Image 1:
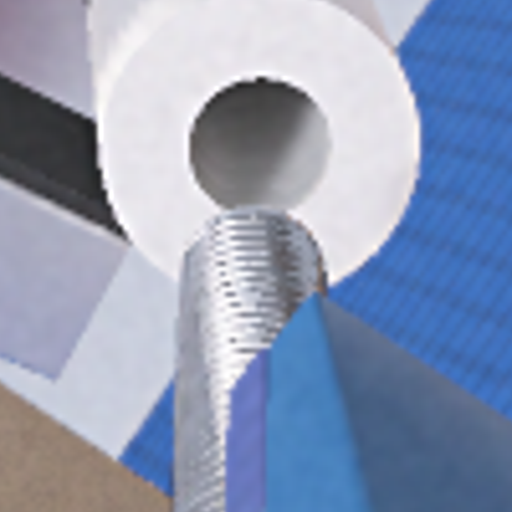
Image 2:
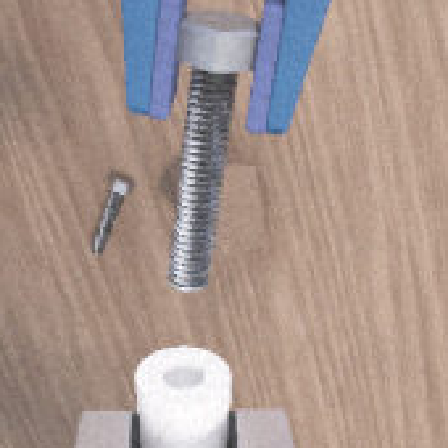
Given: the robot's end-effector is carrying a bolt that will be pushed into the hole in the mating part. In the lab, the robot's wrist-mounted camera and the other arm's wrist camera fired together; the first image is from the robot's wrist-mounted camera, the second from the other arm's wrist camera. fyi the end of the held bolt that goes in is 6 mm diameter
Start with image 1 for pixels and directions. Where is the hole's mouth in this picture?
[260, 148]
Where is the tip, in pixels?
[253, 271]
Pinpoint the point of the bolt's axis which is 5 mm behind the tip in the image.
[253, 322]
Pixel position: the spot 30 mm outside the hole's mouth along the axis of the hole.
[315, 370]
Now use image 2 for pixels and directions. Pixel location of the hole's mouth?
[183, 375]
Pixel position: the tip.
[187, 280]
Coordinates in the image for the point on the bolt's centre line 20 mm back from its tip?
[204, 150]
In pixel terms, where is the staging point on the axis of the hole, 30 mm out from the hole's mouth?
[181, 198]
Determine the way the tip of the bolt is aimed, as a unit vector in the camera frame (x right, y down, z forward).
[-0.11, 0.80, 0.59]
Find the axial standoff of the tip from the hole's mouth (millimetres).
17.8
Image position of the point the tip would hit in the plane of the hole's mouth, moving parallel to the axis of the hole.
[188, 380]
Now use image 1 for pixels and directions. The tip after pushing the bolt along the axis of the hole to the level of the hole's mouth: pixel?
[226, 149]
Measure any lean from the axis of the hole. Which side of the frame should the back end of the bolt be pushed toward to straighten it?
Right
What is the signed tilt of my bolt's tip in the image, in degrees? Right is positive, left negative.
5°
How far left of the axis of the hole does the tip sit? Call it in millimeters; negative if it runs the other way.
1.5
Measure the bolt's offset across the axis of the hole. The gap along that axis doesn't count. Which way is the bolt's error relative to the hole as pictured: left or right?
Left
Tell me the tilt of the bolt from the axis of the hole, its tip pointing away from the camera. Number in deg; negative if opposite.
-4
